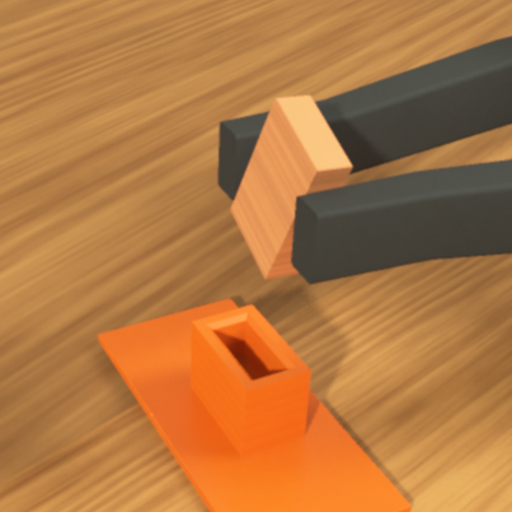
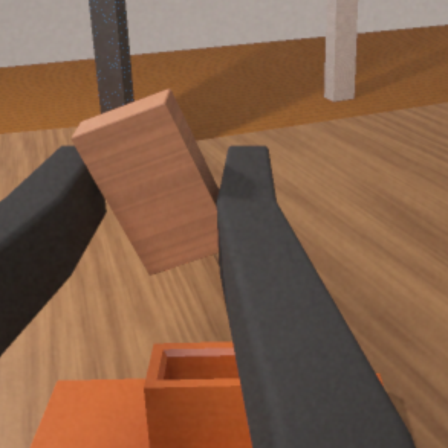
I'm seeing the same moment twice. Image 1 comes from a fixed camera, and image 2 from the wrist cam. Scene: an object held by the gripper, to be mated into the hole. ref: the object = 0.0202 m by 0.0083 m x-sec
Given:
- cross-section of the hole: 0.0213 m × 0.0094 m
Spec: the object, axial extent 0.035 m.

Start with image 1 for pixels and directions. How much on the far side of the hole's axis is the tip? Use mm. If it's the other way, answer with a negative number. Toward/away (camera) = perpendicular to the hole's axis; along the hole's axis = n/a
-1.4
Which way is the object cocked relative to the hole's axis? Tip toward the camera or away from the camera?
away
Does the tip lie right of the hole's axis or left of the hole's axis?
right
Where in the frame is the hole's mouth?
[249, 345]
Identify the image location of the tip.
[263, 242]
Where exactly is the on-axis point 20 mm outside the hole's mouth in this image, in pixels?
[253, 276]
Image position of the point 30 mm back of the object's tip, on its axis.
[305, 148]
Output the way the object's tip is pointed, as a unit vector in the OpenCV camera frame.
[-0.25, 0.62, 0.75]
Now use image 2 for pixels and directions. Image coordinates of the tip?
[194, 251]
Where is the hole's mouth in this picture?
[210, 363]
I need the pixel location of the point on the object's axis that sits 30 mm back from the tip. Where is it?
[132, 134]
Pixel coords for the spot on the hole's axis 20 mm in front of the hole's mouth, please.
[206, 290]
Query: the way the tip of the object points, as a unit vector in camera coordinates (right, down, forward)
[0.36, 0.82, 0.45]
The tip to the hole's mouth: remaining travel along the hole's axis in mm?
30.5 mm
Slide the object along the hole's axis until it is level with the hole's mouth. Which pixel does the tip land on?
[200, 365]
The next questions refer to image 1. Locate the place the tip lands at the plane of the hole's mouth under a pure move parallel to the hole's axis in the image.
[256, 349]
